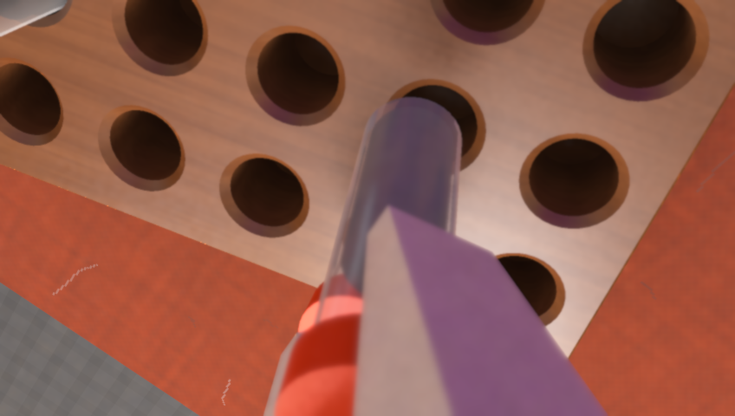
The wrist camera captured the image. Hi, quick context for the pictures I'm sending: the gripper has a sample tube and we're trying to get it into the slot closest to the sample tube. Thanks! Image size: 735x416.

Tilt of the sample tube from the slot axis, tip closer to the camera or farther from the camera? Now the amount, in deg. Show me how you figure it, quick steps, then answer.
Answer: If it were straight, the sample tube would be seen about 26° from end-on
It's seen about 32° from end-on
Its rear end leans 32 - 26 = 6° farther from the camera, so its tip points closer to the camera
Answer: Closer, 6°
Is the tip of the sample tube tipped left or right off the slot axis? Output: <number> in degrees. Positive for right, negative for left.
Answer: -7
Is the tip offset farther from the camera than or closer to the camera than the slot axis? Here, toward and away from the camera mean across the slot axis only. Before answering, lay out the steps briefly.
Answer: Tip at (412, 137), slot at (432, 129)
Gap along the axis ≈ 19.5 mm
Pushed straight in, it lands at (431, 94)
Its miss has a component of 32.4 px closer to the camera
Scale that way ≈ 5.1 px/mm
Offset = 32.4 / 5.1 = 6.4 mm
Answer: Closer
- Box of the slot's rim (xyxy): [390, 88, 476, 168]
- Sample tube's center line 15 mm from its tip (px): (403, 192)
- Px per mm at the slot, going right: 5.4
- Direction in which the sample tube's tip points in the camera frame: [0.14, -0.60, 0.79]
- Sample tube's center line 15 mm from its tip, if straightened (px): (394, 179)
